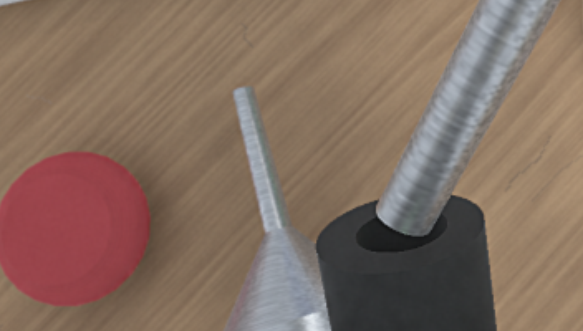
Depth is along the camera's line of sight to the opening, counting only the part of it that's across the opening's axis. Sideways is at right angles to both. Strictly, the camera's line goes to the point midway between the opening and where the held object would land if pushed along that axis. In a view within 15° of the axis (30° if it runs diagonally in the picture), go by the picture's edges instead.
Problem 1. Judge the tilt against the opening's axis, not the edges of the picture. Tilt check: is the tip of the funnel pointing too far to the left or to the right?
left
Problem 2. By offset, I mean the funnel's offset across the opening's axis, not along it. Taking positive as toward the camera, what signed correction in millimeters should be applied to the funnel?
-5 mm
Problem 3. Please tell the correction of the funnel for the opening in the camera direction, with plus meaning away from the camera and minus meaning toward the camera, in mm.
+5 mm
